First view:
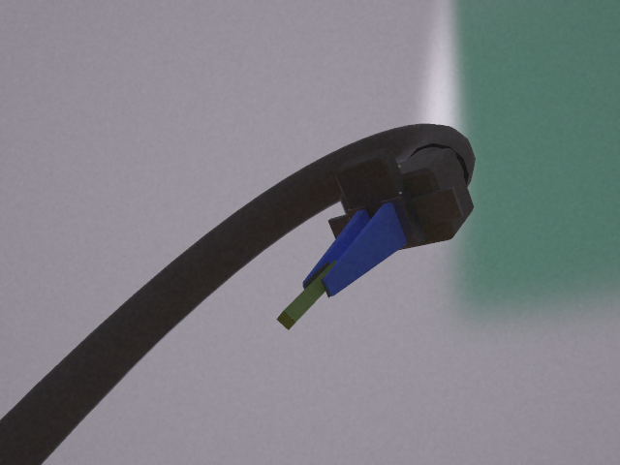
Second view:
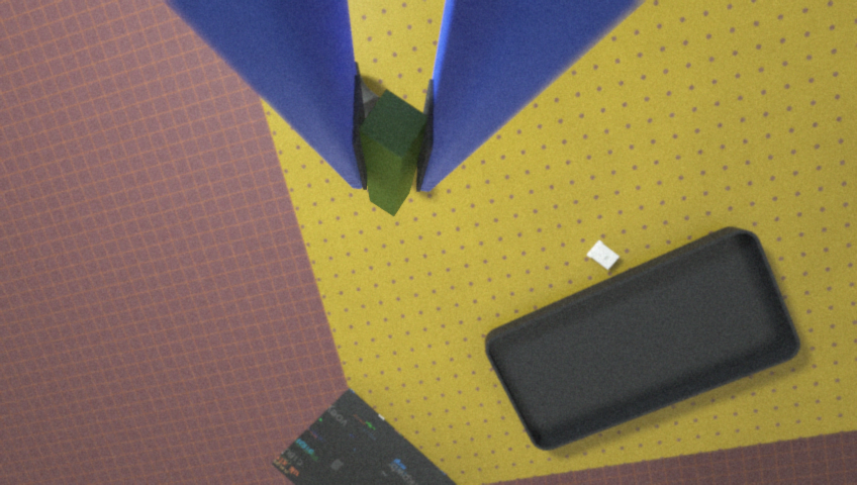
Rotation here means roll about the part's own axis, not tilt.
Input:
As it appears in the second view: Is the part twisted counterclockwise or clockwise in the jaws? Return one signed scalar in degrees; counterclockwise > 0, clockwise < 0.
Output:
-31.7
